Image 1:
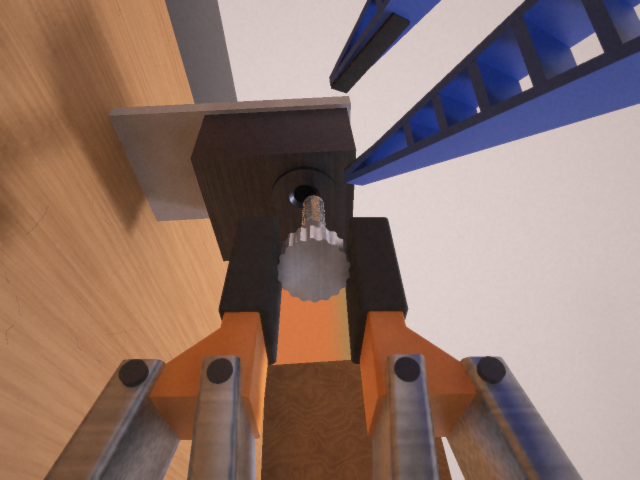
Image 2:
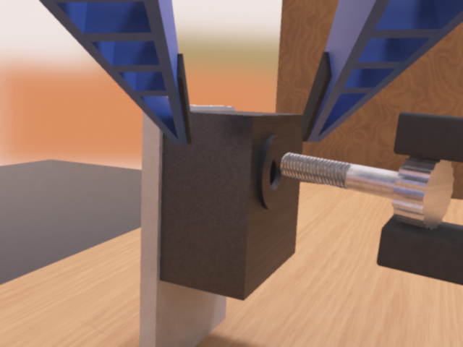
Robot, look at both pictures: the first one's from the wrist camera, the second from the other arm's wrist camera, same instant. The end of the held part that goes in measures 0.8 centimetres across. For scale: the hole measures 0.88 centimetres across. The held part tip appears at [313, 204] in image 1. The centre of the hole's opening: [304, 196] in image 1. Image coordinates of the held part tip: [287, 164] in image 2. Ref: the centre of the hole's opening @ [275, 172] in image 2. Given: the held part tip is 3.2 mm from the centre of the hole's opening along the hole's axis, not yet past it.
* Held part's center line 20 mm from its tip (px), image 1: [313, 225]
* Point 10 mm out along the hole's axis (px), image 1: [305, 214]
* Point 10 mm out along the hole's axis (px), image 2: [304, 176]
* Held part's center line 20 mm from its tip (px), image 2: [338, 174]
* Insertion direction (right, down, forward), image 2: [-0.90, -0.11, 0.42]
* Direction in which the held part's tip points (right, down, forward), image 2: [-0.69, -0.17, 0.70]
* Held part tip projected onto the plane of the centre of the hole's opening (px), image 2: [278, 163]
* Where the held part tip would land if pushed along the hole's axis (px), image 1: [313, 199]
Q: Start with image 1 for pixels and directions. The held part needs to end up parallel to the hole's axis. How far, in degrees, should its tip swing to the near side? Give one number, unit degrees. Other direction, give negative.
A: +20
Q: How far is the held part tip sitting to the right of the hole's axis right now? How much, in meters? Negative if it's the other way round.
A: +0.0030
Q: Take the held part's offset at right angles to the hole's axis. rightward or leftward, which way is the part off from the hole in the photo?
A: rightward
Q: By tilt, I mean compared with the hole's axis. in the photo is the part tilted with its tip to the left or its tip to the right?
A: right
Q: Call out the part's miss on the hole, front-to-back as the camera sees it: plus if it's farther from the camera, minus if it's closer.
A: +1.6 mm
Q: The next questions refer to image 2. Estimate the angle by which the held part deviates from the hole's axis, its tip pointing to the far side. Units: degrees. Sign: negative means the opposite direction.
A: +20
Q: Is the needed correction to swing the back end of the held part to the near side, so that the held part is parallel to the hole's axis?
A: No
